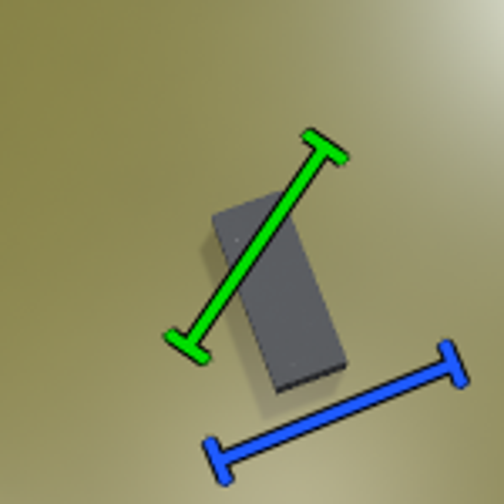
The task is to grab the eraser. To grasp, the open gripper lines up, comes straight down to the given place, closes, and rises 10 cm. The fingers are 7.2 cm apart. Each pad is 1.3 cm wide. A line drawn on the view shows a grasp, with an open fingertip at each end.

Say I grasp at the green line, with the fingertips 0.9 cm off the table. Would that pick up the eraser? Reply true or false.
true
